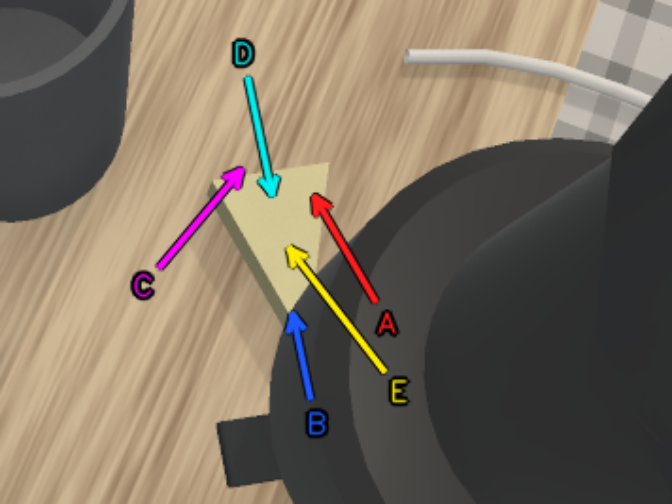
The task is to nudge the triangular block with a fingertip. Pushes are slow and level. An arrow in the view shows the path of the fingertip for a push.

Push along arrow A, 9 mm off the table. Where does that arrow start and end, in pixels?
From [375, 300] to [315, 197]

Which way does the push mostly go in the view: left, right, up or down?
up

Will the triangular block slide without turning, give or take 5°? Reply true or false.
false
